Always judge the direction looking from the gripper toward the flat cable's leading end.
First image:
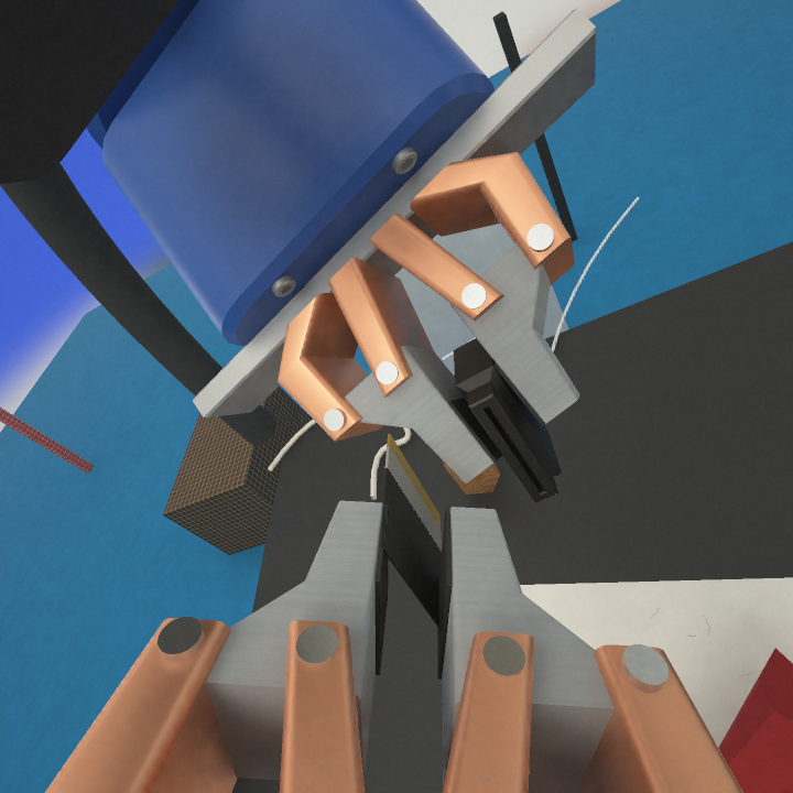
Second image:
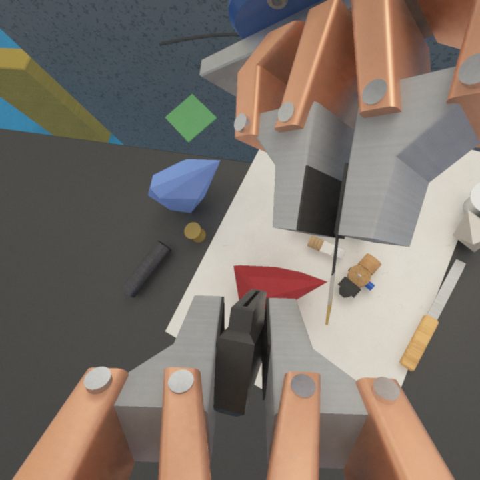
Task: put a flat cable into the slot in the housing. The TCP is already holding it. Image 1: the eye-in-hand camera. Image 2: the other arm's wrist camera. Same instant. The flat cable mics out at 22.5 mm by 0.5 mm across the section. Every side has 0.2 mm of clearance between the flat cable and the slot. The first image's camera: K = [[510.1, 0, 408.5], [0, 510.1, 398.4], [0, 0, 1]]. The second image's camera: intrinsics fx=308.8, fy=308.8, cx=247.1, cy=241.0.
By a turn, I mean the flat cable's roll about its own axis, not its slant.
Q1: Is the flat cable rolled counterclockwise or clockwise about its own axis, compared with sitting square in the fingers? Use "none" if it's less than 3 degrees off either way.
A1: counterclockwise
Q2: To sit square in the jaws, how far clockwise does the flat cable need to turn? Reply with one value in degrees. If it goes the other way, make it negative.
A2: 27
